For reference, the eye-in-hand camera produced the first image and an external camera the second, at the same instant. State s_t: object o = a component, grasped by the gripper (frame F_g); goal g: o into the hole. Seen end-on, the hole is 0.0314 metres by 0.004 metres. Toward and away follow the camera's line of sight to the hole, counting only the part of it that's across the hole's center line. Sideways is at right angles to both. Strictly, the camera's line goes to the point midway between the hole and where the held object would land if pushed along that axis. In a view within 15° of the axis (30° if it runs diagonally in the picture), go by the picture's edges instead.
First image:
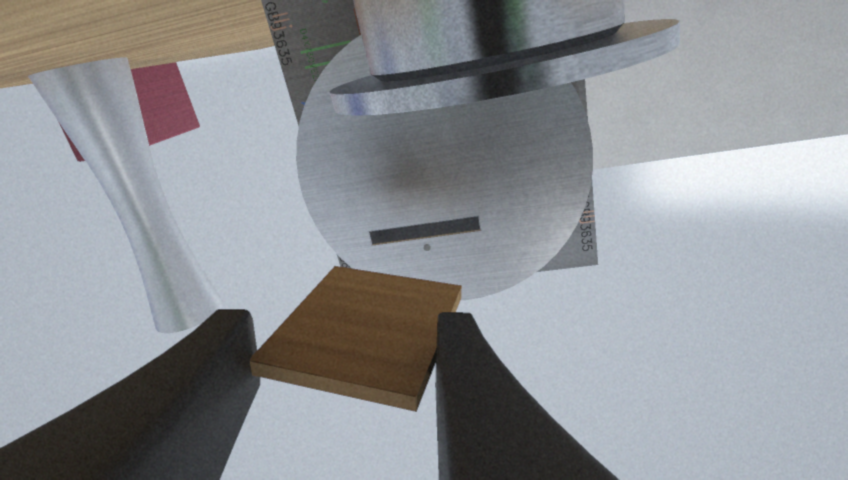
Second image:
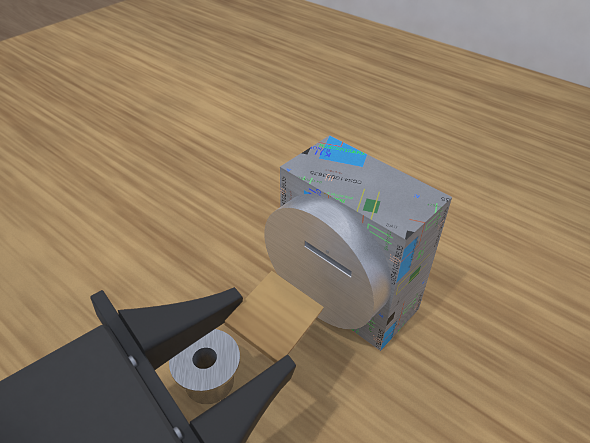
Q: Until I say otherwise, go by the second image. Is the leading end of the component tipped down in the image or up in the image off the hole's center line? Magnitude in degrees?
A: Up, 8°
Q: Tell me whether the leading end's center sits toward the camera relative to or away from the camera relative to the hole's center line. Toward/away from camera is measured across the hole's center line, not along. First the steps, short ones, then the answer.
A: The second image: leading end at [296, 290], hole at [327, 258]
The first image: leading end at [396, 281], hole at [423, 231]
Let g be the gap along the axis, d the offset away from the second image's camera, and s the offset downward in the second image
s ≈ 2.5 mm
In the second image it looks 21.1 mm out along the axis: 0.84 g + 0.54 d = 21.1
In the first image it looks 13.1 mm out along the axis: 0.41 g - 0.91 d - 0.02 s = 13.1
Solving: g = 26.7 mm, d = -2.4 mm
Final answer: Toward
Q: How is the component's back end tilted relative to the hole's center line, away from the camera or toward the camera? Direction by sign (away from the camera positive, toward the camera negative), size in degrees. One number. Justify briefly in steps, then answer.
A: Leading end at [296, 290]
30 mm back along its center line: [259, 333]
If it were straight, that would be at [251, 328]
The difference has a component of 1.8 px toward the camera
At about 0.83 px/mm, that's 1.8 / 0.83 = 2.2 mm
Its back end leans asin(2.2 / 30) = 4° that way, so its leading end points away from the camera
Final answer: -4
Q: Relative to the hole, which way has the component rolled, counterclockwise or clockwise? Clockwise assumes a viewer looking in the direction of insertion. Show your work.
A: Across its leading end, its midline runs from [271, 272] to [323, 308]
Matched to the hole, that would run from [270, 276] to [324, 304]
So it's rolled about 13° clockwise
Final answer: Clockwise
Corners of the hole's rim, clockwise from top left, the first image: [368, 232], [478, 216], [480, 229], [371, 244]
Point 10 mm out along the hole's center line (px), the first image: [418, 246]
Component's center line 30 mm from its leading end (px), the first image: [343, 363]
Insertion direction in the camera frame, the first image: [0.12, -0.41, 0.90]
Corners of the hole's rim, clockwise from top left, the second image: [304, 240], [351, 271], [350, 276], [304, 246]
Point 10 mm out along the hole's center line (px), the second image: [314, 268]
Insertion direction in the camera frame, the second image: [0.68, -0.50, 0.54]
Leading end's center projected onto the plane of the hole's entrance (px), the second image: [331, 260]
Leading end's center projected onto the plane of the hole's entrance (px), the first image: [412, 235]
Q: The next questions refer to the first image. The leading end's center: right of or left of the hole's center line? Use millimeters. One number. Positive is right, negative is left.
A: -2.5
